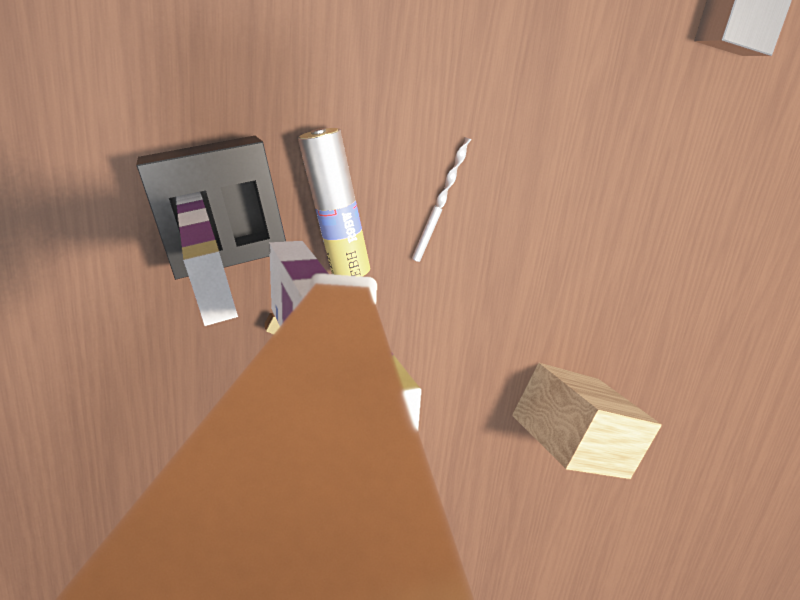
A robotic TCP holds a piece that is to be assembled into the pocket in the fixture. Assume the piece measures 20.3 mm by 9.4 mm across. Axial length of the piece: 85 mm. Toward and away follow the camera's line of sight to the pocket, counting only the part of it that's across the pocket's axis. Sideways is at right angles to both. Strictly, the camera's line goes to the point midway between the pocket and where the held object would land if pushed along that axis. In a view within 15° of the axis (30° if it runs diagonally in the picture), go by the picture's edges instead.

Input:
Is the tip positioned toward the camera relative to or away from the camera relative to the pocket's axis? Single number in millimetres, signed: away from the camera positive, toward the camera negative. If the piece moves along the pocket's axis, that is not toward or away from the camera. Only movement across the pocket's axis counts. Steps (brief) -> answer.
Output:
Tip at (286, 275), pocket at (246, 214)
Gap along the axis ≈ 72.2 mm
Pushed straight in, it lands at (251, 216)
Its miss has a component of 4.8 px away from the camera
Scale that way ≈ 2.5 px/mm
Offset = 4.8 / 2.5 = 1.9 mm
Final answer: 1.9
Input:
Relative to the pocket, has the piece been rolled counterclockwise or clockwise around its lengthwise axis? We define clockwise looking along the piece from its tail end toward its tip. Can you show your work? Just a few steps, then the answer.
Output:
Across its tip, its midline runs from (270, 276) to (302, 274)
Matched to the pocket, that would run from (270, 279) to (302, 271)
So it's rolled about 11° clockwise
Final answer: Clockwise
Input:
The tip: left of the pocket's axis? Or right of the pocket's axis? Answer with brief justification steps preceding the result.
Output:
Tip at (286, 275), pocket at (246, 214)
Gap along the axis ≈ 72.2 mm
Pushed straight in, it lands at (251, 216)
Its miss has a component of 3.6 px right
Scale that way ≈ 2.53 px/mm
Offset = 3.6 / 2.53 = 1.4 mm
Final answer: Right
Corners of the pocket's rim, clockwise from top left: (220, 187), (255, 180), (270, 238), (236, 246)
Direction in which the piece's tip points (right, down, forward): [-0.38, -0.37, 0.85]
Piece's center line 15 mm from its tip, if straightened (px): (297, 293)
